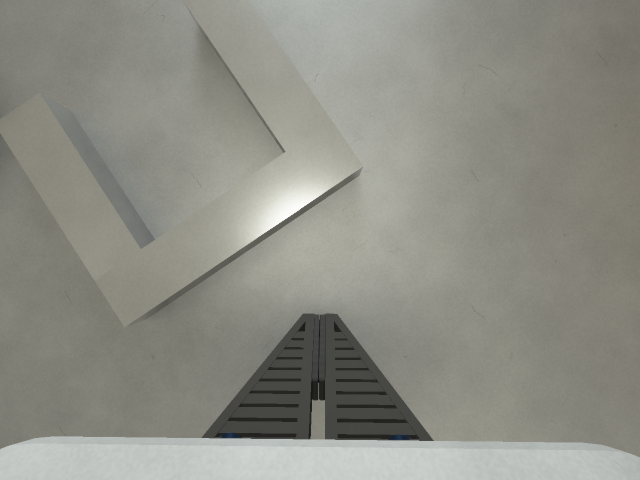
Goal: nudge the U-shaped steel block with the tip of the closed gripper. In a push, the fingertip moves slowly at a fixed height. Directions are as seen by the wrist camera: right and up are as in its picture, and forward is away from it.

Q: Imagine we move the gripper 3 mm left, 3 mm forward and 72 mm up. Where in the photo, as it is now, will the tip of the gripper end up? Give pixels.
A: (311, 131)

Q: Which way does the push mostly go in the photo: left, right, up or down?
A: up

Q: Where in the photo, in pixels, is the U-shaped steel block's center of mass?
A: (197, 169)

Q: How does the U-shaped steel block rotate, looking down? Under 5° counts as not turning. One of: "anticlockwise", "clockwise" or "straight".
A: anticlockwise
